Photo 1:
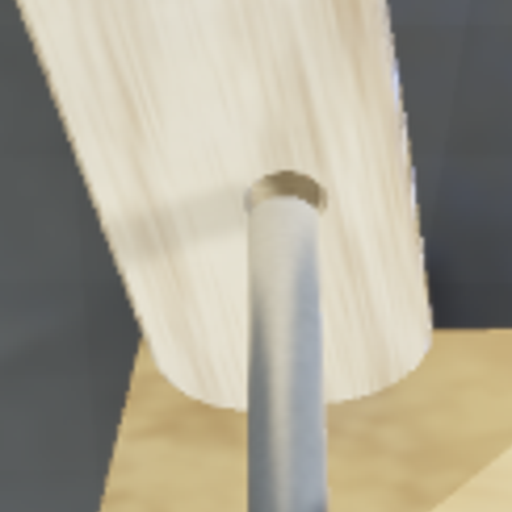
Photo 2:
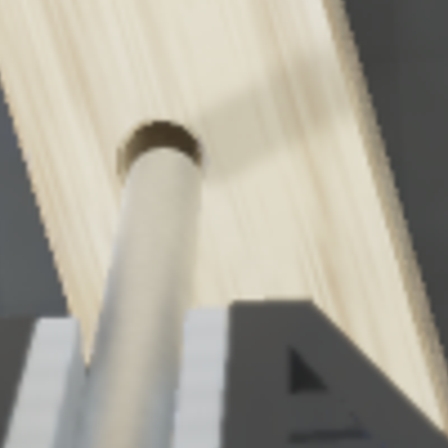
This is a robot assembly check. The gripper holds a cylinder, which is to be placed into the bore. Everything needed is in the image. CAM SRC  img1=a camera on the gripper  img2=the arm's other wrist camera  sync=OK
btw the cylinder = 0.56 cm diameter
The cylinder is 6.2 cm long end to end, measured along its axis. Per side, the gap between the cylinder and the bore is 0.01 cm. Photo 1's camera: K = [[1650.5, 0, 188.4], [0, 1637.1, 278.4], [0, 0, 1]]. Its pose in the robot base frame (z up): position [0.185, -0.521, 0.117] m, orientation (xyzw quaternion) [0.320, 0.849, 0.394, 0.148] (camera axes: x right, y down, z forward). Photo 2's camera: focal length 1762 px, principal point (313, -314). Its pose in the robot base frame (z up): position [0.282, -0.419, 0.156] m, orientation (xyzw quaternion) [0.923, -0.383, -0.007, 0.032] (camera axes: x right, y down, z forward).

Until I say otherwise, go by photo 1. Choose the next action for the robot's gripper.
Move the cylinder 1 mm away from the viewer. Then push it straight in.
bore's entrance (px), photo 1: (285, 200)
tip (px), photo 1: (283, 220)
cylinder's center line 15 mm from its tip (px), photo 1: (285, 372)
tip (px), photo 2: (164, 186)
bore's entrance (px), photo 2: (161, 161)
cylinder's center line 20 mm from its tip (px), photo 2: (148, 297)
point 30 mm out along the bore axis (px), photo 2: (123, 334)
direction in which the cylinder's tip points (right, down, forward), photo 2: [-0.04, -0.06, 1.00]
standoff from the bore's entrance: 3 mm
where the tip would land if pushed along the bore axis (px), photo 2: (166, 172)
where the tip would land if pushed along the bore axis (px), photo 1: (281, 193)
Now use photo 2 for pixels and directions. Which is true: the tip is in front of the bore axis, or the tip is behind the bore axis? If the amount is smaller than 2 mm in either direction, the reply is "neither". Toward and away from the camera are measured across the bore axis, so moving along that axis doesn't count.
neither
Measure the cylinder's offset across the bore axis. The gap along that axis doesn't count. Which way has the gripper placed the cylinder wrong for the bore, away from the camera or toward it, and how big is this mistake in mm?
Away from the camera, 1 mm.
